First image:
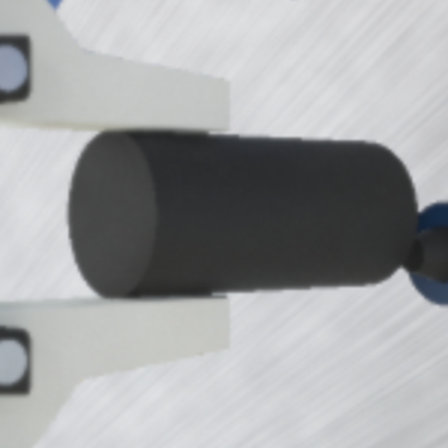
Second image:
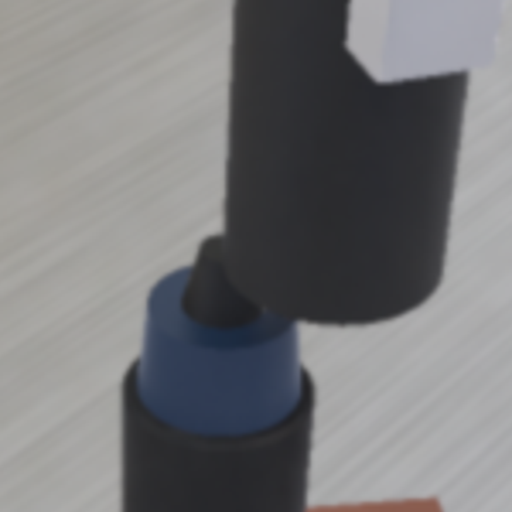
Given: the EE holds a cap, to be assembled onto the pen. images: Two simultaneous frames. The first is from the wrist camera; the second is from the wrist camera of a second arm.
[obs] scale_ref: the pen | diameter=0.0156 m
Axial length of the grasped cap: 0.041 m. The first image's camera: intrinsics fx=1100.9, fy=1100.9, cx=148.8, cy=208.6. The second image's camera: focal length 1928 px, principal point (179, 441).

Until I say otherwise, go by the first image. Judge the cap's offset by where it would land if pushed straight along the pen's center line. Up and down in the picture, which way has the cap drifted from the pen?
Up
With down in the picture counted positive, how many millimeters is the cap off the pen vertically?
-5.6 mm
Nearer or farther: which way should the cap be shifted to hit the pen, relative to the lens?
Nearer
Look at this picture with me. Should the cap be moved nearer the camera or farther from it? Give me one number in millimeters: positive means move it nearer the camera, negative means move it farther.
+8.0 mm
